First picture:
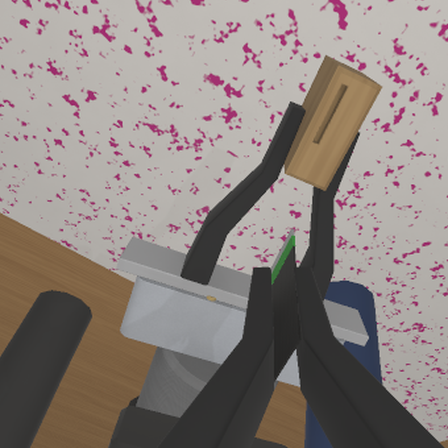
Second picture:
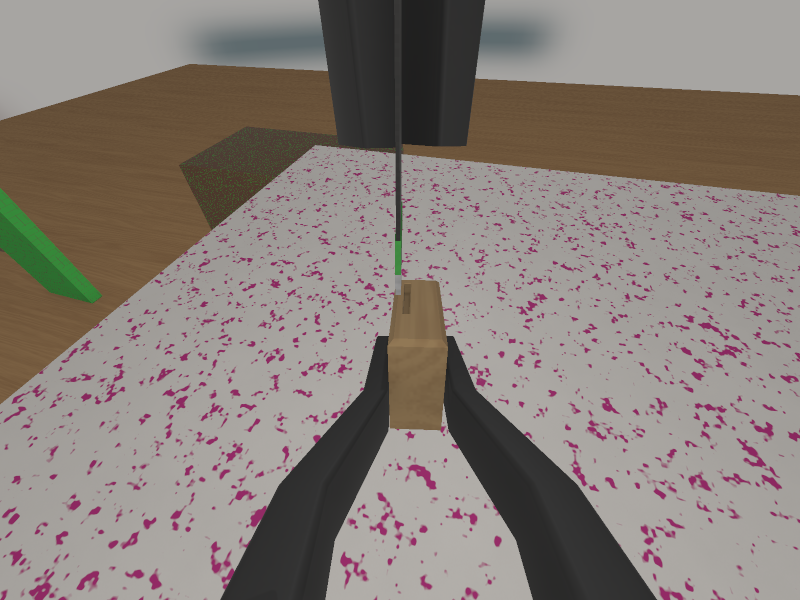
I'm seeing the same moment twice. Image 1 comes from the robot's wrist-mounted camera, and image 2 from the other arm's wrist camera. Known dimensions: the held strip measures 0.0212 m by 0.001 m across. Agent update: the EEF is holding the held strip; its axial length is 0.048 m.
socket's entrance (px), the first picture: x=330, y=115
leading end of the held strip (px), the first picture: x=280, y=253
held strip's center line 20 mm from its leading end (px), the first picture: x=280, y=292
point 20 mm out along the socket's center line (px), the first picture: x=338, y=129
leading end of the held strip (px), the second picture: x=399, y=267
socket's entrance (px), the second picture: x=406, y=297
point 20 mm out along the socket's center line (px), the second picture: x=407, y=244
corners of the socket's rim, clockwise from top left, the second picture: x=404, y=283, x=410, y=283, x=409, y=313, x=402, y=313
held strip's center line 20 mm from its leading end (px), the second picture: x=398, y=159
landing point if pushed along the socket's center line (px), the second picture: x=399, y=381
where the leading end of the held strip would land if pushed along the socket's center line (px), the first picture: x=277, y=214

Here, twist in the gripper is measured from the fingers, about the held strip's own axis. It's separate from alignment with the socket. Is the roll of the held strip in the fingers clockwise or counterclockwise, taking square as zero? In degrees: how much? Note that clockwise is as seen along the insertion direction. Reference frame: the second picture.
22.5° clockwise

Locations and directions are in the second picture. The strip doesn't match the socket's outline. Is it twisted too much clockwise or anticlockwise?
anticlockwise

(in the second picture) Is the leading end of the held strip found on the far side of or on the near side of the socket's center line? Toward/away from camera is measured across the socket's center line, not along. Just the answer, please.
near side

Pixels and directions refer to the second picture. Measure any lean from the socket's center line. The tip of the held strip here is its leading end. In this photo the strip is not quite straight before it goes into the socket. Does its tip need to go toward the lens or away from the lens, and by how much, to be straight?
Toward the lens, 3.9°

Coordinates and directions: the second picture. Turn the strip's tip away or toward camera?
toward

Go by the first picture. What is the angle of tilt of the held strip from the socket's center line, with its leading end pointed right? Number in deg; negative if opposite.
2.1

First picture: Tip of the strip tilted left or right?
Right

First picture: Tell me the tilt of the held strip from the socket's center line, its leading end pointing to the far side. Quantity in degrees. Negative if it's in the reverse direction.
-3.2
